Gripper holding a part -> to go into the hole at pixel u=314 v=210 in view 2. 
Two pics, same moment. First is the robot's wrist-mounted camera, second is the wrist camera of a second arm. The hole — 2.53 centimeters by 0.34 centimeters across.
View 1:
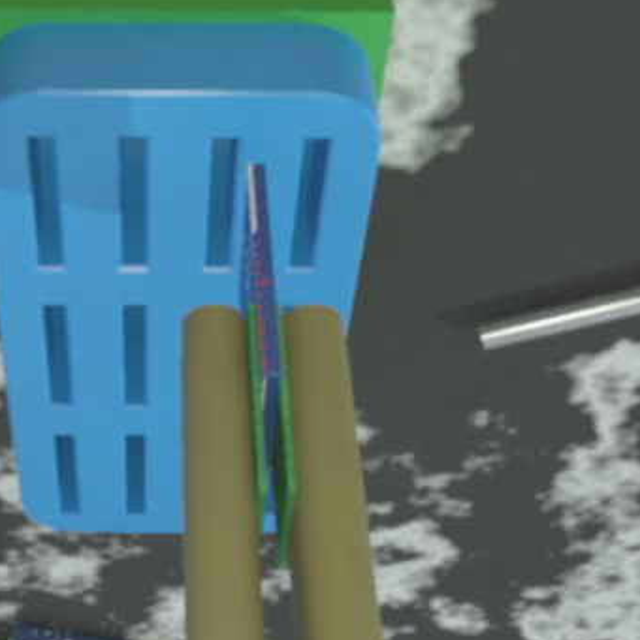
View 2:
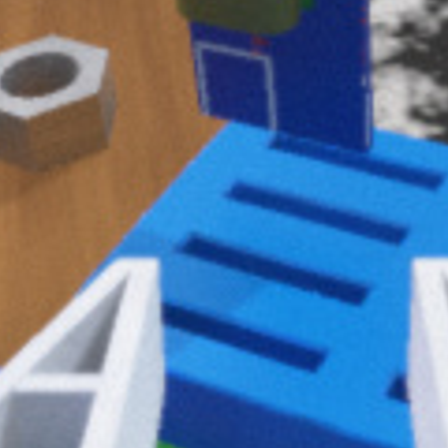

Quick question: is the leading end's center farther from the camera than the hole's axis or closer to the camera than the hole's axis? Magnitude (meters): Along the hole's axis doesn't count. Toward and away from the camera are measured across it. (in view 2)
Farther, 0.0056 m
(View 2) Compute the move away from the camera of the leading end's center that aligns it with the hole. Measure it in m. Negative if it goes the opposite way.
-0.0056
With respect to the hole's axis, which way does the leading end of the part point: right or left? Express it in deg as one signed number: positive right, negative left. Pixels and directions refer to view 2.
0
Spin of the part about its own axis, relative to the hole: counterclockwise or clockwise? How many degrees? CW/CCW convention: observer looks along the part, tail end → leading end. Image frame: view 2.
0 degrees
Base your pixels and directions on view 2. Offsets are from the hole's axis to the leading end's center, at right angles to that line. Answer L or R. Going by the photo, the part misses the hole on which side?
L
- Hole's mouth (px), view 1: (220, 208)
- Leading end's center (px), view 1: (251, 229)
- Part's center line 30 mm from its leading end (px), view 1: (264, 424)
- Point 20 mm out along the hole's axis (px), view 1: (226, 322)
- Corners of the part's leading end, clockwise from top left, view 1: (247, 162), (265, 162), (254, 290), (238, 290)
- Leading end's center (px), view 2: (284, 130)
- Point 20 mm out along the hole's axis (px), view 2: (306, 81)
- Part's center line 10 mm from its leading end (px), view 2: (279, 64)
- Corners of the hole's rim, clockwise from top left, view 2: (235, 179), (410, 227), (399, 243), (223, 194)
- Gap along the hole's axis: 0.0091 m
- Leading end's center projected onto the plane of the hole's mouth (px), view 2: (289, 185)
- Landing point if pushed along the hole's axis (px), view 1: (247, 180)
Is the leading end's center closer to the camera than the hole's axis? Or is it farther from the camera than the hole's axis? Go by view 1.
Closer
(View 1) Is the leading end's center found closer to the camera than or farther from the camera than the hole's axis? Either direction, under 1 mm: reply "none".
Closer
